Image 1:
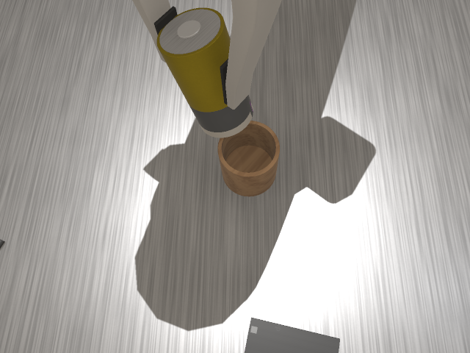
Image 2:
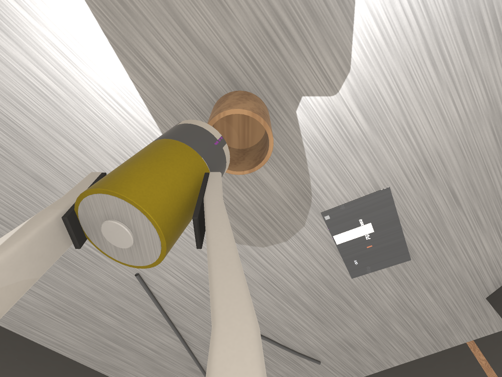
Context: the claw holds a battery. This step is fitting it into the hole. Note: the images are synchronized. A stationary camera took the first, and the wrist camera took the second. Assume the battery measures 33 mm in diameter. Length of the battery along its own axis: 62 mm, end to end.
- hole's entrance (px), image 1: (248, 147)
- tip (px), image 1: (226, 115)
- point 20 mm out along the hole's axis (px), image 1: (248, 131)
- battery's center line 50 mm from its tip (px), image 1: (197, 49)
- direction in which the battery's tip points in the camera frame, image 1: [0.26, 0.50, 0.83]
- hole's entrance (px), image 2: (238, 144)
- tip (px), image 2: (198, 151)
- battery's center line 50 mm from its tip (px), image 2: (139, 212)
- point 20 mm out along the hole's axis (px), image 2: (236, 161)
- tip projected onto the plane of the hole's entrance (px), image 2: (202, 140)
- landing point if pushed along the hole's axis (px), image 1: (227, 127)

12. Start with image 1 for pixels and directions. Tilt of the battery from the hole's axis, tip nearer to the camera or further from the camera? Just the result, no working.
nearer

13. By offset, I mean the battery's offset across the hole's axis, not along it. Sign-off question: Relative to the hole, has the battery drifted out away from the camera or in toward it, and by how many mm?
Out away from the camera, 15 mm

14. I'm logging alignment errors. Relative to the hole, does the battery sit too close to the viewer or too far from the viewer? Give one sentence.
It sits too far from the viewer.

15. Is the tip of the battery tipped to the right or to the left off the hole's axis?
right

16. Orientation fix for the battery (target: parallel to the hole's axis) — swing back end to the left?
no

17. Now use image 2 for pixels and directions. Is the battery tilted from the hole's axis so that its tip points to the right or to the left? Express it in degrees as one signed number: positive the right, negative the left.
15
